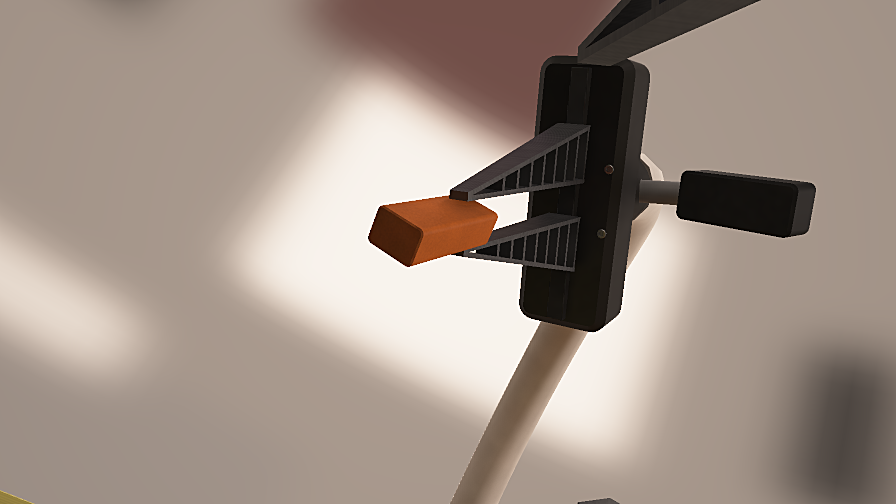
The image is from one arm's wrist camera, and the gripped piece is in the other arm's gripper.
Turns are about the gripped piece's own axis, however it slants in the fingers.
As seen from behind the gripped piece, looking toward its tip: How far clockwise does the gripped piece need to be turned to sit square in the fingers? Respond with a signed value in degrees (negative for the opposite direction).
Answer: 20.4

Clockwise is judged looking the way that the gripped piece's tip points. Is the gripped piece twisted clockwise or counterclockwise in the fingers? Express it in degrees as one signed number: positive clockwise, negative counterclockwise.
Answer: -20.4

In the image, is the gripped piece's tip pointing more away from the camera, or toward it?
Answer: Toward

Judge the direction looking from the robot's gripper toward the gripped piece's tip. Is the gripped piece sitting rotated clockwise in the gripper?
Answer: No

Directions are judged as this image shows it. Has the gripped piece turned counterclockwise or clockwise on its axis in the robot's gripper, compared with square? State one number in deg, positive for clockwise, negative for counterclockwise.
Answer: 20.4
